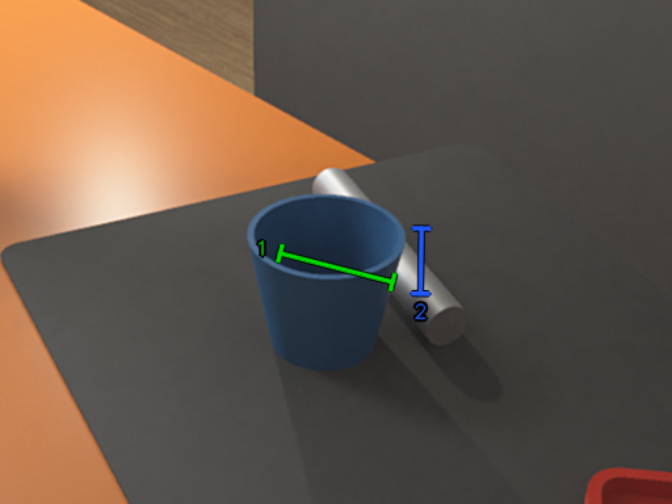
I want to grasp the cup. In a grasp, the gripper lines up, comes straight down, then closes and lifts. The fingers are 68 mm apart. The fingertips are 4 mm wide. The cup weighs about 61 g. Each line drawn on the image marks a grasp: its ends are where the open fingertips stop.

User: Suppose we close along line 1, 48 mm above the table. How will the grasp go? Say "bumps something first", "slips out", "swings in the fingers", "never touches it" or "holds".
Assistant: bumps something first
